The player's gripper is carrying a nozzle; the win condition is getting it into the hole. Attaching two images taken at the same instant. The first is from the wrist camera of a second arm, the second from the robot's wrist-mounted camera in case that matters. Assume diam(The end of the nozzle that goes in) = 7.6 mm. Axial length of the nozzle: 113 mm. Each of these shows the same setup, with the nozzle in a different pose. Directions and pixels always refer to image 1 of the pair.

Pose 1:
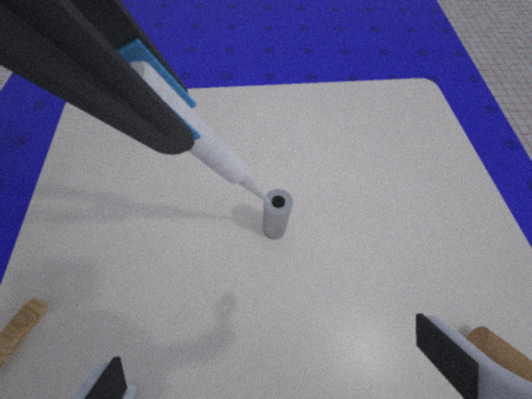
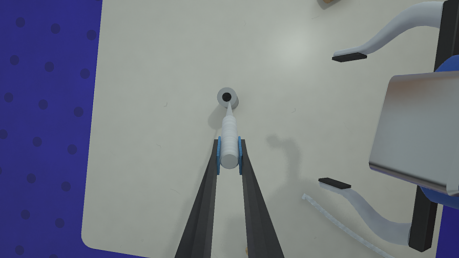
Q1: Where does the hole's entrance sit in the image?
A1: [278, 201]

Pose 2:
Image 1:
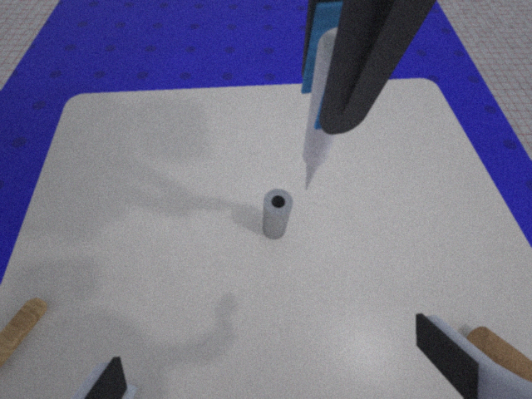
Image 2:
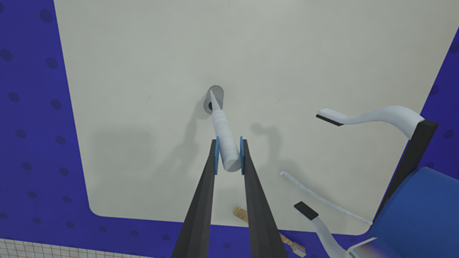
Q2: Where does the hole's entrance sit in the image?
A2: [278, 201]

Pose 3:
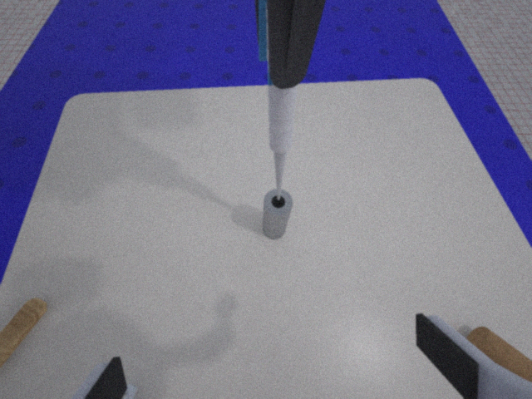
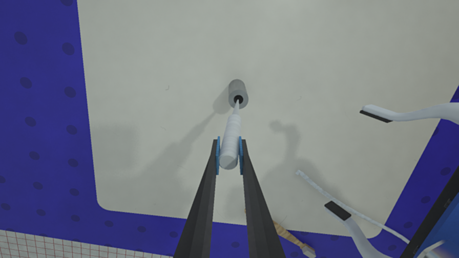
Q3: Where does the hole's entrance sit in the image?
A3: [278, 201]

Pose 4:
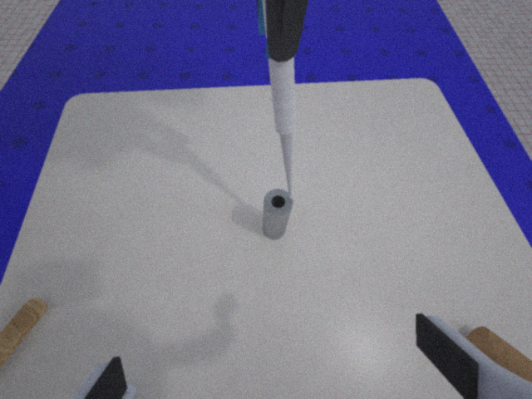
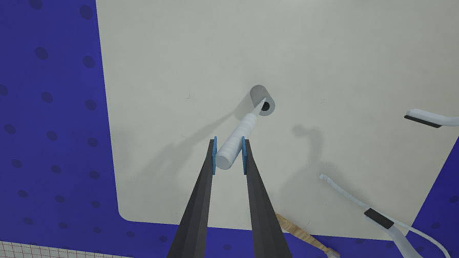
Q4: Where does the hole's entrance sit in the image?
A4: [278, 201]
